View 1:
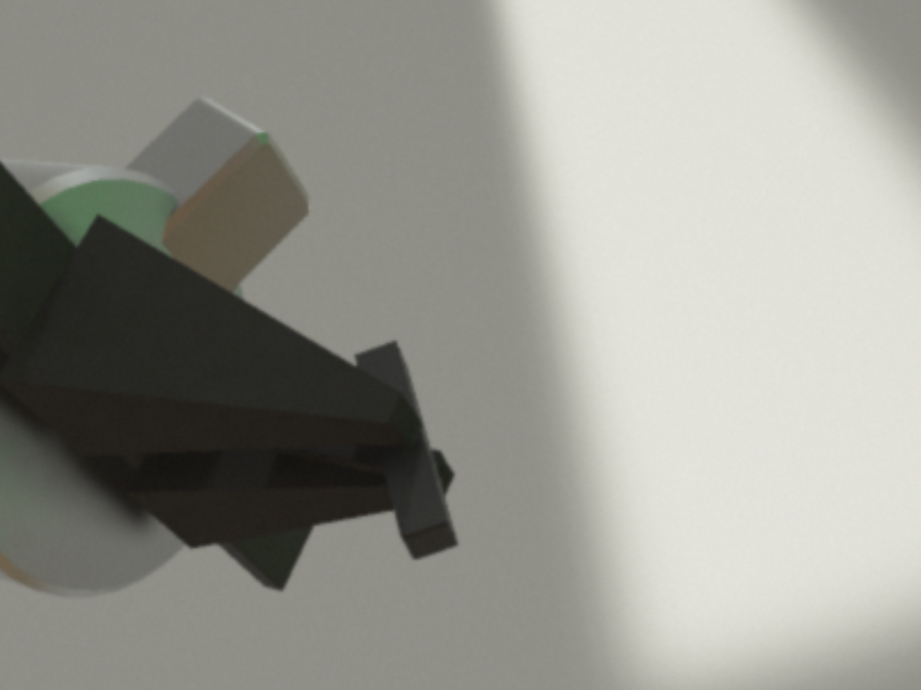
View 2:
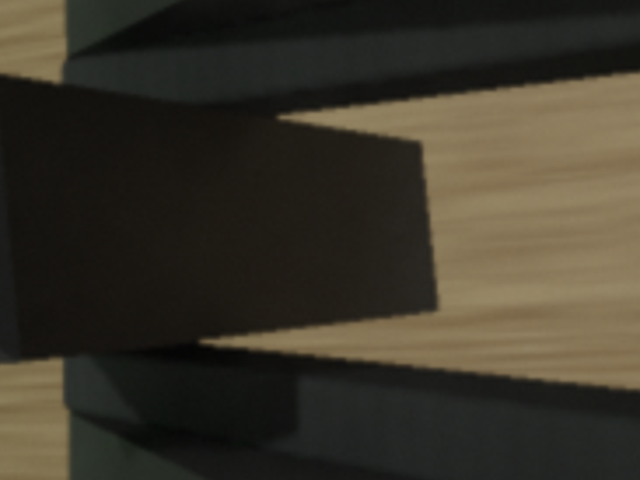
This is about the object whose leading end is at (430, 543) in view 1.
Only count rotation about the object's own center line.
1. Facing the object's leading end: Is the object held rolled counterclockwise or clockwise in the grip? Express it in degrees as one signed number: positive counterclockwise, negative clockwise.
-6
